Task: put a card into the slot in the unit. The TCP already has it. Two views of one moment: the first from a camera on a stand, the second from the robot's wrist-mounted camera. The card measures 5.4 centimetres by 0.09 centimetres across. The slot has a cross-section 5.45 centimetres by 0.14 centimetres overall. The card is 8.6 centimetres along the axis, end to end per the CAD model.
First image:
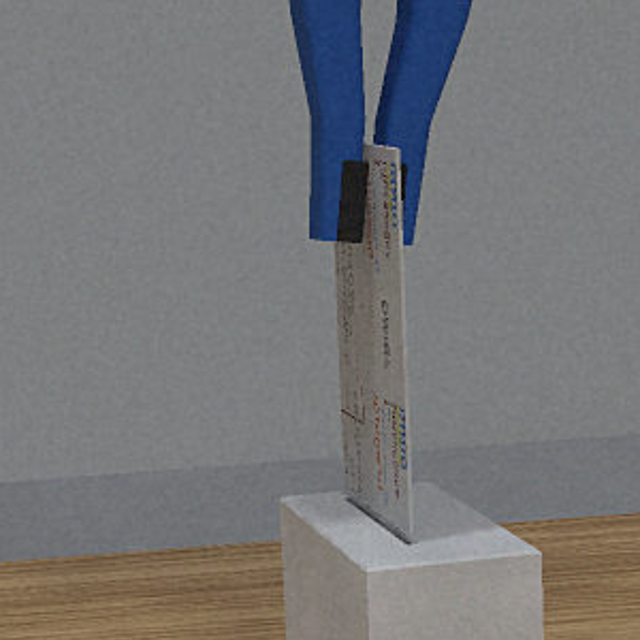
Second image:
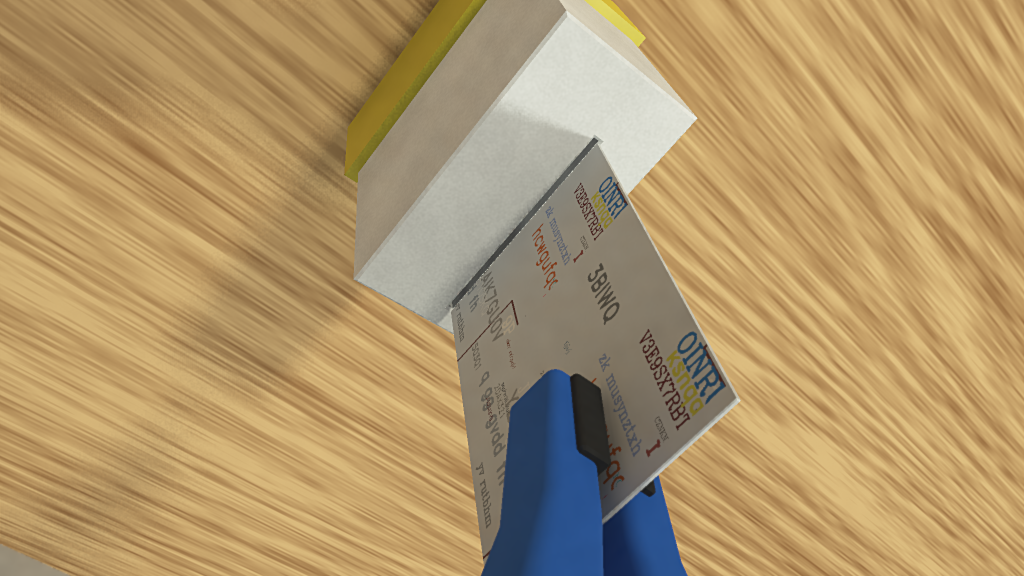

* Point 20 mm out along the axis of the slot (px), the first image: [374, 435]
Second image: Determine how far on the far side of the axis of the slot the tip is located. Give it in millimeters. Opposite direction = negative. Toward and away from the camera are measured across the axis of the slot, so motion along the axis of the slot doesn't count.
-0.1
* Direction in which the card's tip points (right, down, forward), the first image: [0.07, 0.97, 0.23]
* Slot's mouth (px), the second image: [520, 228]
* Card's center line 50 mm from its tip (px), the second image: [561, 366]
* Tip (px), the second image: [521, 232]
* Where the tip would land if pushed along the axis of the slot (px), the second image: [520, 228]
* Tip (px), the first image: [377, 510]
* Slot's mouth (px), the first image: [377, 518]
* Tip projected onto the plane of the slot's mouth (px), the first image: [377, 518]
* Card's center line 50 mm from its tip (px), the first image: [369, 300]
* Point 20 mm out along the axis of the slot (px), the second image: [533, 274]
